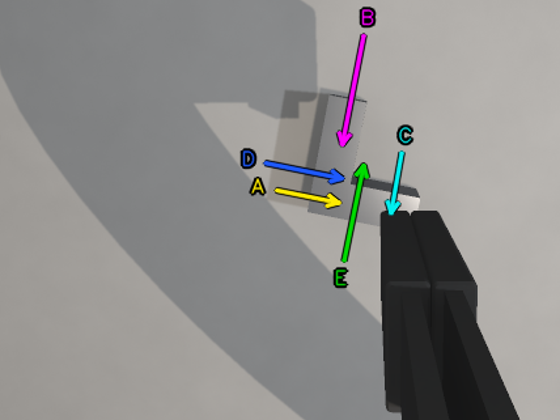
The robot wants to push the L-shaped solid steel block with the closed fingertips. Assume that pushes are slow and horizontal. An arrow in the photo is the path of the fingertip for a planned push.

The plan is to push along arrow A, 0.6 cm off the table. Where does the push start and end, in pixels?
From (276, 190) to (338, 202)

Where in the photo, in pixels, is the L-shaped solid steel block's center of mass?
(354, 173)

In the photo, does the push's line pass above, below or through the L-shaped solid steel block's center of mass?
Below it

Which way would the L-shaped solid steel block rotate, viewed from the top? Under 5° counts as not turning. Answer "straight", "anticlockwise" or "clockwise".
anticlockwise
